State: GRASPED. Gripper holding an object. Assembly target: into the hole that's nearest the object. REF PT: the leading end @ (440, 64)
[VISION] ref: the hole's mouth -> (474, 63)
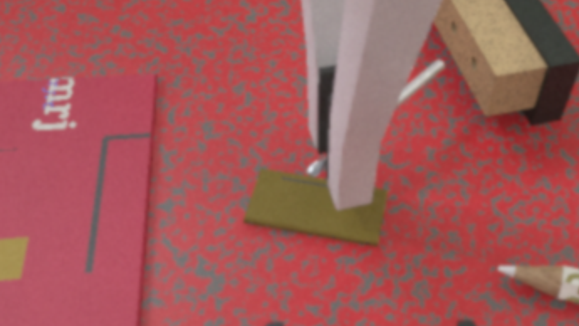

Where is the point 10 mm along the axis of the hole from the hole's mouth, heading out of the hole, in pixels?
(442, 69)
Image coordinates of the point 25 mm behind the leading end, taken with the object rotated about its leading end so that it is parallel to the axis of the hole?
(356, 78)
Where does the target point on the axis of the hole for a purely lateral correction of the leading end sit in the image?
(440, 69)
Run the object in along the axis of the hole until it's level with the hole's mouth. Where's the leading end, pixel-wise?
(475, 58)
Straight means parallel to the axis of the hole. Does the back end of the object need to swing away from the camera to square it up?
Yes
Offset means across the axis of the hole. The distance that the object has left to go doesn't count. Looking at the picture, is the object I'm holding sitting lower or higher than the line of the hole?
higher
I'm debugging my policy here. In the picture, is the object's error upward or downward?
Upward
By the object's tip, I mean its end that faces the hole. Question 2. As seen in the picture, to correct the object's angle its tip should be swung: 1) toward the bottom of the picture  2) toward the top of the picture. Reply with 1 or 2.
1
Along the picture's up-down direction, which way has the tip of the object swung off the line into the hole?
Upward
